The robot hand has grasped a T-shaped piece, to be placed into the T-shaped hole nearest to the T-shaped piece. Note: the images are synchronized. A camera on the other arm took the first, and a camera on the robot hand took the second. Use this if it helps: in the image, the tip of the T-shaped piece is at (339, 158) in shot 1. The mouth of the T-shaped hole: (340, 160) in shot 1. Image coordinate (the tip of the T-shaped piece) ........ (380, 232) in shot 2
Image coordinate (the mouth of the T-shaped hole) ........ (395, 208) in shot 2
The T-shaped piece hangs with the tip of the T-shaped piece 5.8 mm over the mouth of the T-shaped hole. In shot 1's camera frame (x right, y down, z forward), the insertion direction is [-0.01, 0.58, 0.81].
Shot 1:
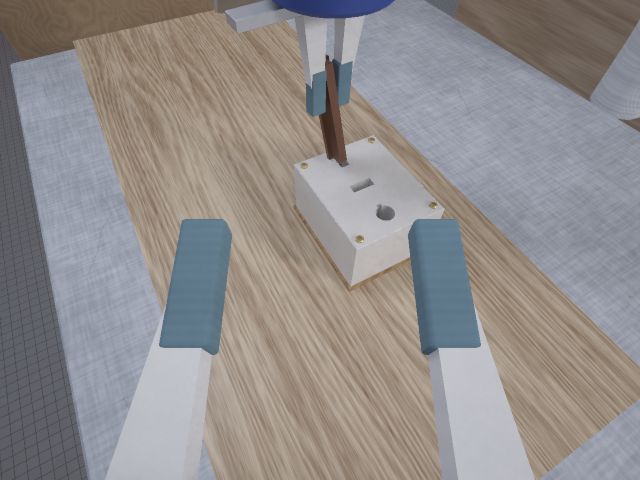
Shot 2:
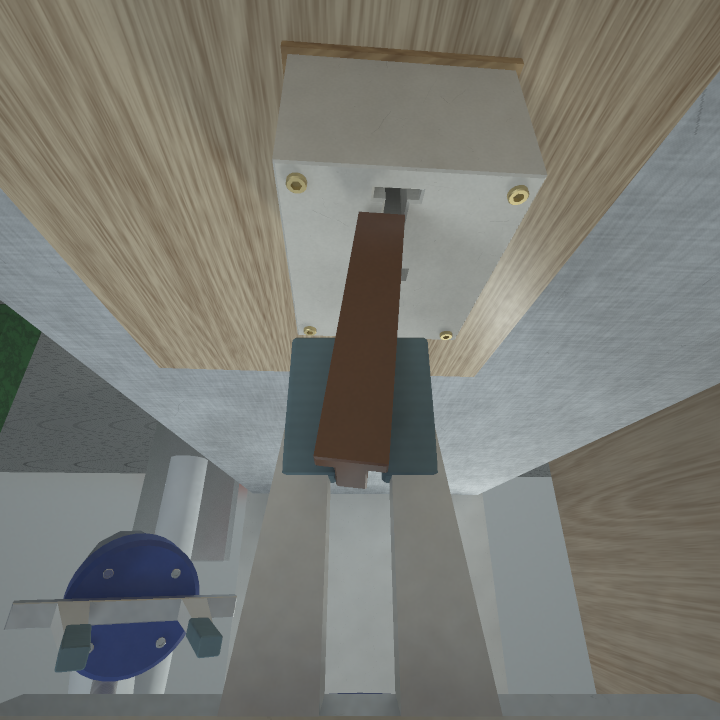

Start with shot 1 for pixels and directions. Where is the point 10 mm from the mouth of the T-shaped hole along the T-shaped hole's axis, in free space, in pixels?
(341, 149)
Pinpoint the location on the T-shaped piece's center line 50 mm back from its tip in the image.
(327, 91)
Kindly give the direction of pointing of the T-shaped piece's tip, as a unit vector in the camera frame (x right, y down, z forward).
[0.17, 0.64, 0.75]
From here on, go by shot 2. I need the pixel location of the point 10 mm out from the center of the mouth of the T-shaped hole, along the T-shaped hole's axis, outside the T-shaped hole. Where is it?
(396, 236)
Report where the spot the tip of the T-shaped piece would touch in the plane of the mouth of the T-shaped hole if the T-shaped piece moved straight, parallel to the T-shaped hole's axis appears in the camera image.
(380, 216)
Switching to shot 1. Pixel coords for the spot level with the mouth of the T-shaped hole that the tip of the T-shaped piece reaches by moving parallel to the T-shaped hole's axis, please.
(338, 164)
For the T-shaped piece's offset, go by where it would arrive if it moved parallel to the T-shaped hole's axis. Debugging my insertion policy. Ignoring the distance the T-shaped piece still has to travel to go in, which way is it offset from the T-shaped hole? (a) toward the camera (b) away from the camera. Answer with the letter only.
a
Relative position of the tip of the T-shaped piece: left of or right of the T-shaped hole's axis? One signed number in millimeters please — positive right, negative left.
-1.4
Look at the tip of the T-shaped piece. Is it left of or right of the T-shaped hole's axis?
left
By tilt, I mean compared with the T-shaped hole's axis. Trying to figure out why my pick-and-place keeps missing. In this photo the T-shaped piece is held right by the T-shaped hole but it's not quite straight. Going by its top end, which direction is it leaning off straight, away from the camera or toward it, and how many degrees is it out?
Away from the camera, 5°
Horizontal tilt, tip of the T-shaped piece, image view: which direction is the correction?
Left
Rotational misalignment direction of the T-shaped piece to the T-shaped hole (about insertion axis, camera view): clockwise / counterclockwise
counterclockwise
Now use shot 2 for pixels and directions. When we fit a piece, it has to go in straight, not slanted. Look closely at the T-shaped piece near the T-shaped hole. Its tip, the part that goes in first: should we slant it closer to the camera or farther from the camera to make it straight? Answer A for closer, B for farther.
A
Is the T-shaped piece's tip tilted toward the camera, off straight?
No.
